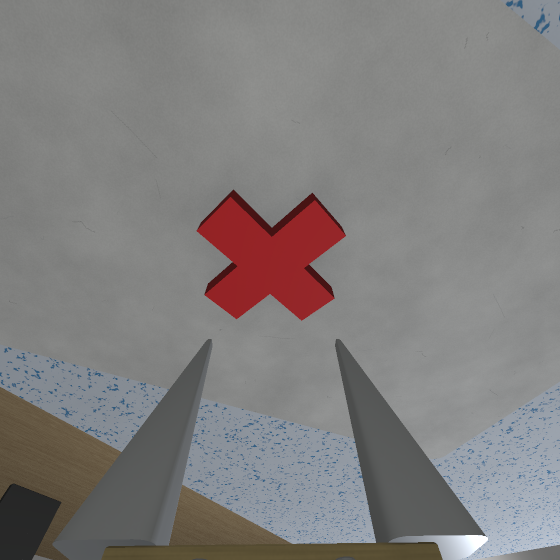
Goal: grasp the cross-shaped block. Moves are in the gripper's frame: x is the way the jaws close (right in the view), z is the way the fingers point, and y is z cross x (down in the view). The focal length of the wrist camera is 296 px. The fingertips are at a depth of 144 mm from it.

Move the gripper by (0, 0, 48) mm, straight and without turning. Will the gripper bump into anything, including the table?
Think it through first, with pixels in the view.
Path of the gripper's tip: (274, 342) to (274, 286)
Height above the table: 52 mm to 4 mm
After 40 mm, a finger hits the cross-shaped block at (222, 296).
Answer: Yes.

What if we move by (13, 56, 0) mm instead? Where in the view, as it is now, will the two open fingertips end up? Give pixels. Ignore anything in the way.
(245, 410) and (346, 409)

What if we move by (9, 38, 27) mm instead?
(240, 354) and (334, 354)

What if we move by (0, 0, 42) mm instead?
(224, 291) and (323, 291)
